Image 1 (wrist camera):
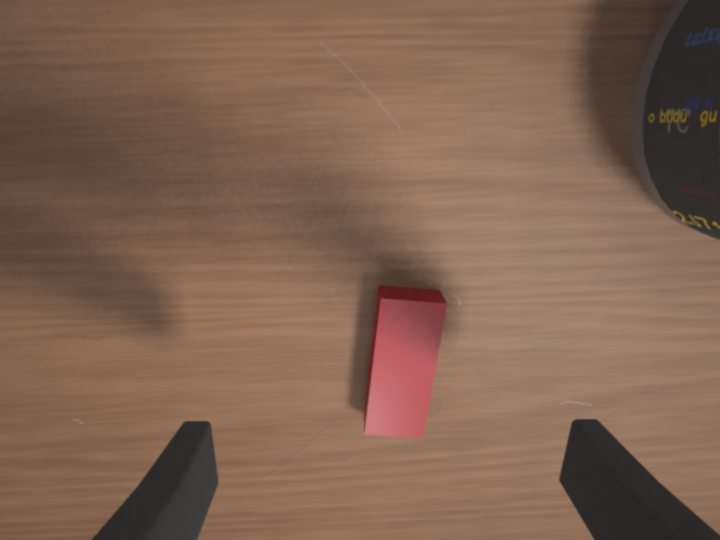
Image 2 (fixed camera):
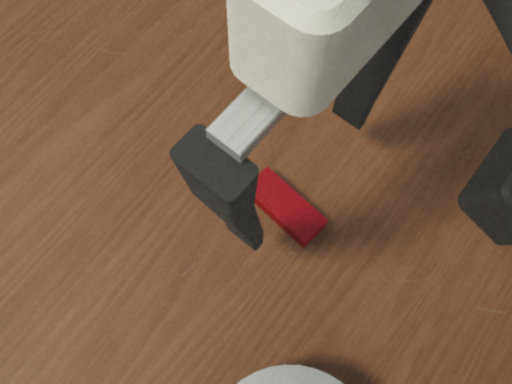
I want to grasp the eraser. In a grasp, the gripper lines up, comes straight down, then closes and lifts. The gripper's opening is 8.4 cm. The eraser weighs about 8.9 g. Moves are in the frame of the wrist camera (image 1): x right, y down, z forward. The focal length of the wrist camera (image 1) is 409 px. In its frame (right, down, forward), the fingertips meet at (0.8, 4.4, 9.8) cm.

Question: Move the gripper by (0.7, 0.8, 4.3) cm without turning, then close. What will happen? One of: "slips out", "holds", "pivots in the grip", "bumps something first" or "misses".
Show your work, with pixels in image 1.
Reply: Open fingertips: (279, 420) and (523, 419)
Their height above the table: 0.8 cm
Way in: clear.
The fingers overlap it by 0.3 cm from their tips.
Width at the pads: 2.0 cm
Once gripped, the pads press on it head-on.
Weight: about 8.9 g
Center of mass: (401, 363), 1.9 cm horizontally from the middle of where it's gripped
The pads can hold that.
Answer: holds

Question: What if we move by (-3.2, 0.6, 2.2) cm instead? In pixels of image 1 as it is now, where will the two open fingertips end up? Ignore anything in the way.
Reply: (130, 441) and (418, 439)

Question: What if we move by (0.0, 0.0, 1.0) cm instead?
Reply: (229, 436) and (546, 434)
